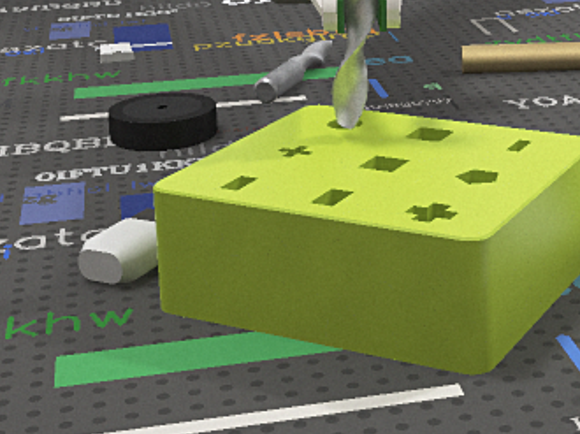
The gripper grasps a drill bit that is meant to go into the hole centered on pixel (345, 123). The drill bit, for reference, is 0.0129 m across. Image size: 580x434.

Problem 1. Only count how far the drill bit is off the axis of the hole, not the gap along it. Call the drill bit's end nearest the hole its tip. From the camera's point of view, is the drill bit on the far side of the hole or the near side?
The near side
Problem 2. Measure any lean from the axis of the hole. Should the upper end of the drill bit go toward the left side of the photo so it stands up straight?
Yes
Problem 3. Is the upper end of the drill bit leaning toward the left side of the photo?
No
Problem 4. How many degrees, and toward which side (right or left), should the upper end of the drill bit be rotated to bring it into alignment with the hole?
9° to the left
